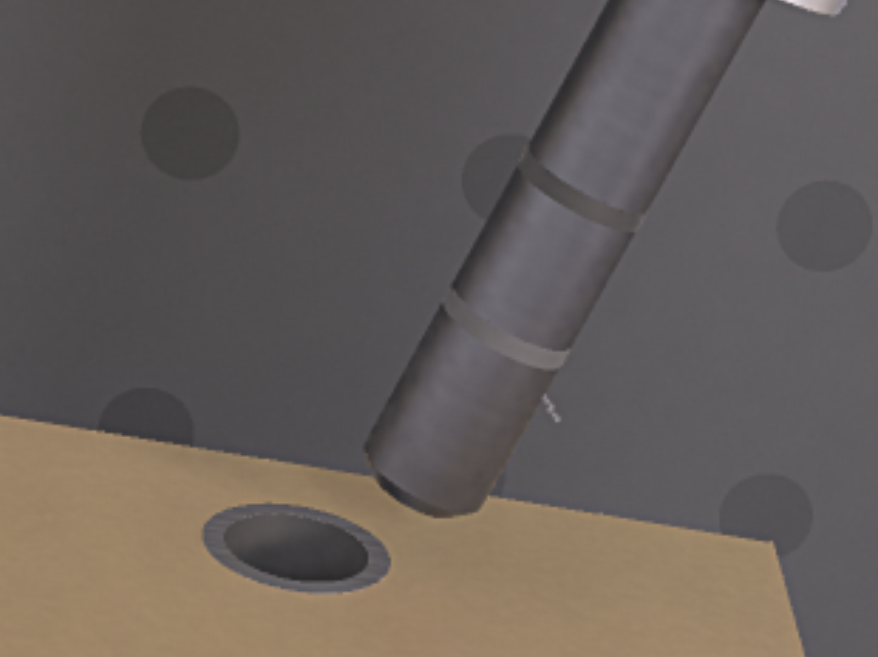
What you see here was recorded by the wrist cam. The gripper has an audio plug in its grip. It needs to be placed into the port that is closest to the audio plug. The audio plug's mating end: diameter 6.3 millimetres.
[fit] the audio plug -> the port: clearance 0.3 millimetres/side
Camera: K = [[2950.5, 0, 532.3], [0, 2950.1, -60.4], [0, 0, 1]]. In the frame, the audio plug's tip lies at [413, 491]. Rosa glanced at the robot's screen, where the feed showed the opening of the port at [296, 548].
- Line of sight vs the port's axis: 64°
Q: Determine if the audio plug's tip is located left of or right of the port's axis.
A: Right
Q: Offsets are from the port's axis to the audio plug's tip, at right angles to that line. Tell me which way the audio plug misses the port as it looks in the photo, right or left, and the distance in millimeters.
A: Right, 4.9 millimeters
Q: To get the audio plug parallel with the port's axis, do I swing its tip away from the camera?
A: Yes
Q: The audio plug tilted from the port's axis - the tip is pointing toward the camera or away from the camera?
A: Toward
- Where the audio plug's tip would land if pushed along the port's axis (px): [399, 563]
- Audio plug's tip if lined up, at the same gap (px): [310, 475]
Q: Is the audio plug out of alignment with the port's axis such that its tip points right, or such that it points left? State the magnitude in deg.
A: Left, 17°
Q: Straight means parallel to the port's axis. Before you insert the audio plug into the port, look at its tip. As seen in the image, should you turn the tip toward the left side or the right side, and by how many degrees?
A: The right side, 17 degrees
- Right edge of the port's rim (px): [368, 562]
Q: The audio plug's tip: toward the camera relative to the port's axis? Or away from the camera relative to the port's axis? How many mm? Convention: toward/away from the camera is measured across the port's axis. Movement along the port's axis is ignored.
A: Away, 0.4 mm
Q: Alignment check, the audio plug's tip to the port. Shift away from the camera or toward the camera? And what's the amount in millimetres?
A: Toward, 0.4 mm
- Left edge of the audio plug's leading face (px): [372, 470]
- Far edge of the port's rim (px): [303, 517]
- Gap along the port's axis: 3.8 mm
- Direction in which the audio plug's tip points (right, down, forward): [-0.47, 0.87, 0.17]
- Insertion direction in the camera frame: [-0.20, 0.95, 0.23]
